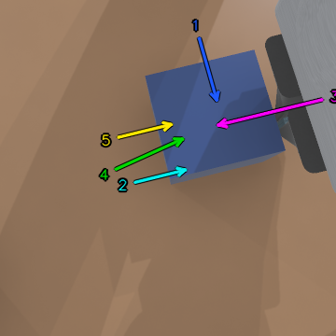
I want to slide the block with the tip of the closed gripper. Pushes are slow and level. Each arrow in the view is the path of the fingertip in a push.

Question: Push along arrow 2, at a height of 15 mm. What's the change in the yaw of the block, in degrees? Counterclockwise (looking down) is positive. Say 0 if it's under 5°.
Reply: 9
